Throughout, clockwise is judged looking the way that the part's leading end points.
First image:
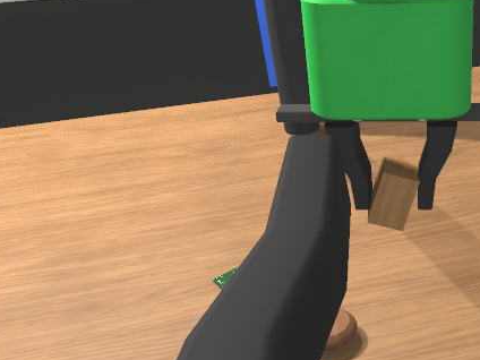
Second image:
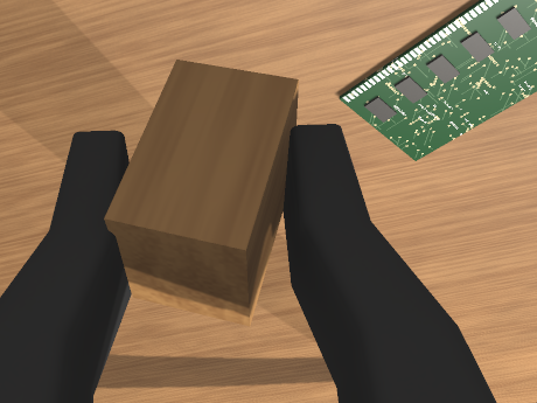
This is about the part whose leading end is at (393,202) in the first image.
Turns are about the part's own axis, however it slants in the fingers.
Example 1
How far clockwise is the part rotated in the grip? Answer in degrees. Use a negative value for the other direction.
-18
